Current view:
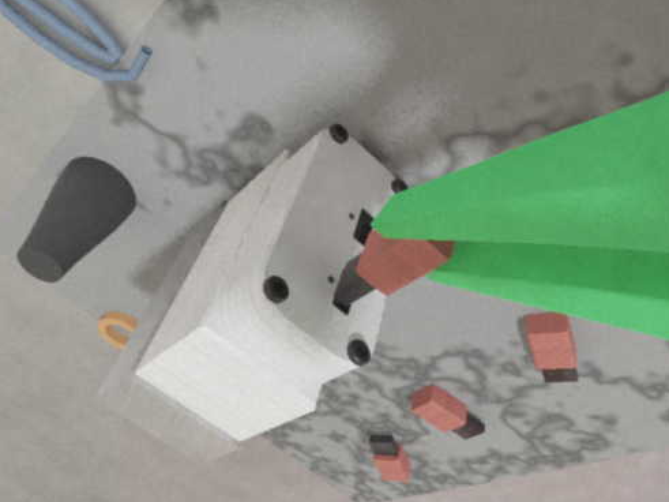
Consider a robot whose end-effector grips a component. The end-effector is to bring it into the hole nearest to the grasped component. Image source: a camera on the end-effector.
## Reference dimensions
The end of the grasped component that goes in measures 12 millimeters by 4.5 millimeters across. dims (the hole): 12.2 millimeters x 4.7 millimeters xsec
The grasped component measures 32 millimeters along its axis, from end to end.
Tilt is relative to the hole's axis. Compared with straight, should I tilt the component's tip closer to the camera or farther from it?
Closer to the camera.
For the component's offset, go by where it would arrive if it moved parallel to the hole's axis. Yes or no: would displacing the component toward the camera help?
No
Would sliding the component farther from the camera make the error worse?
No
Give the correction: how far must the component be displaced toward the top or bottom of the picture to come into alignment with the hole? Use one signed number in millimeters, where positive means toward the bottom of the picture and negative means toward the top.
+2 mm
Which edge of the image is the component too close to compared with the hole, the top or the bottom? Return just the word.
top
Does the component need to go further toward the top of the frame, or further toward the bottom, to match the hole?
Further toward the bottom
